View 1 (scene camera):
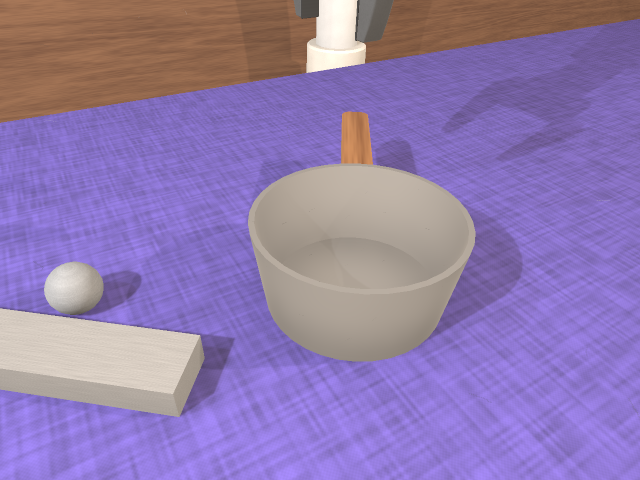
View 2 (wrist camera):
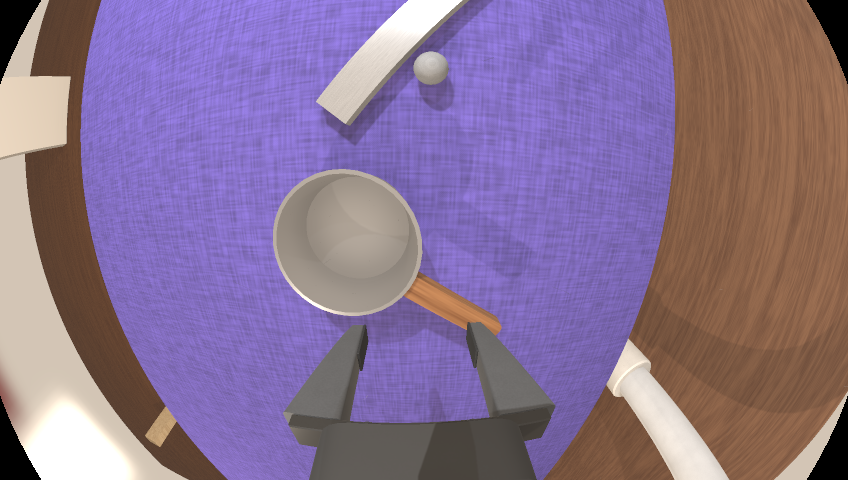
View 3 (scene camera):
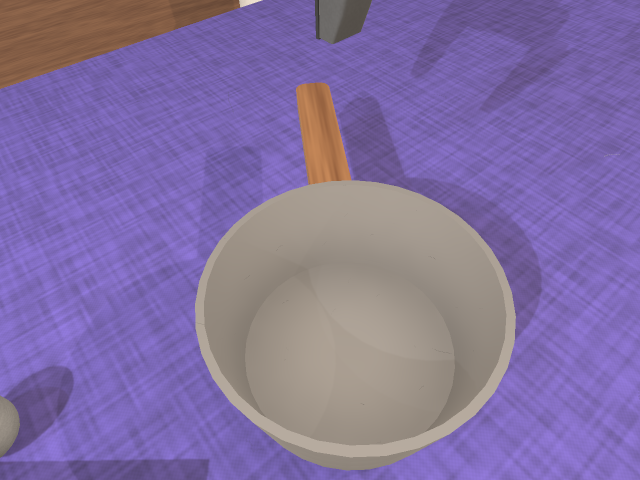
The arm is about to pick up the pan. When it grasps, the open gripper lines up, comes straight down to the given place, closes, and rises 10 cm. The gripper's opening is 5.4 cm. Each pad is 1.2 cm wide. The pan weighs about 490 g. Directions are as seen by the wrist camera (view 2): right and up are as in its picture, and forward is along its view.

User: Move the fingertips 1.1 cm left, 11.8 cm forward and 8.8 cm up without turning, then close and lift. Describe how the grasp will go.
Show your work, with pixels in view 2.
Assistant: Open fingertips: (380, 200) and (437, 199)
Their height above the table: 0.8 cm
Way in: clear.
The fingers overlap it by 5.1 cm from their tips.
Width at the pads: 1.7 cm
Once gripped, the pads press on it about 25° from head-on.
Weight: about 490 g
Center of mass: (358, 239), 5.7 cm horizontally from the middle of where it's gripped
That's more twist than the pads can resist.
Answer: It swings in the fingers, since they grip too far from its center of mass.
